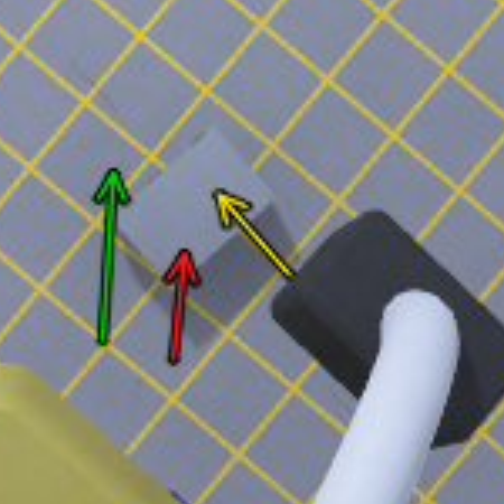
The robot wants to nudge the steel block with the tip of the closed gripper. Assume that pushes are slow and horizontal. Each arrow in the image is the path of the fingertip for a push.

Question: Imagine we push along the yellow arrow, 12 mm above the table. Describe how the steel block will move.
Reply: It slides, and turns counterclockwise by about 25° (seen from above).
